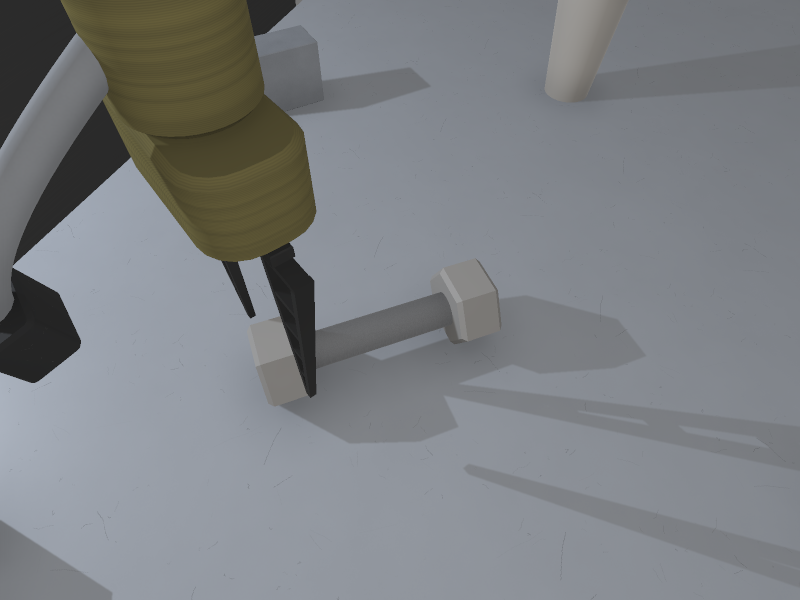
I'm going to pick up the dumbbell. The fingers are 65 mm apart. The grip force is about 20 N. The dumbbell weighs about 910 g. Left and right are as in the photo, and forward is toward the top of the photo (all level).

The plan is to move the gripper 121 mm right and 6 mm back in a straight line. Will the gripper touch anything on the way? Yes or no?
Yes
